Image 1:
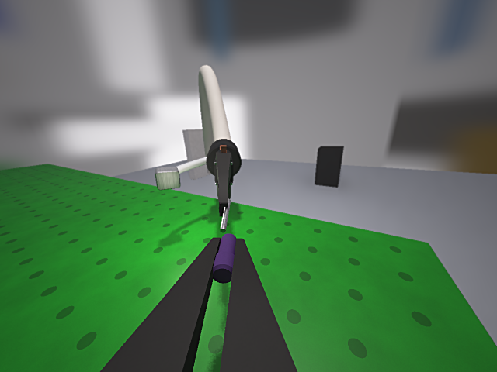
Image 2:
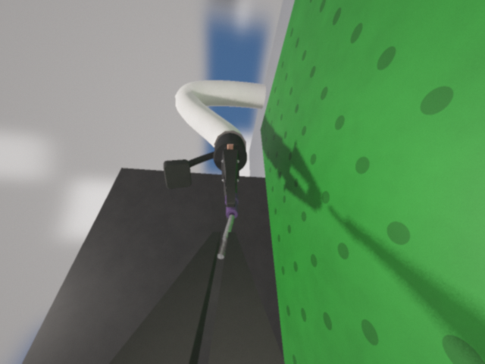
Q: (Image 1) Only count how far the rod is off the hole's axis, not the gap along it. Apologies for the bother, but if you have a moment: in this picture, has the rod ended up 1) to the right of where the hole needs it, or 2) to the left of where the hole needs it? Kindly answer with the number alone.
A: 2

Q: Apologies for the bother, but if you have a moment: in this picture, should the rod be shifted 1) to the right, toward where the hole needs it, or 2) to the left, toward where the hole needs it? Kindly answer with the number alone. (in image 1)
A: 1

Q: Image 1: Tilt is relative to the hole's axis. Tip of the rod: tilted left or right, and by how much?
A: Right by 3°

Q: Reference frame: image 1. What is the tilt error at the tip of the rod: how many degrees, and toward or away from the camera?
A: 11° away from the camera
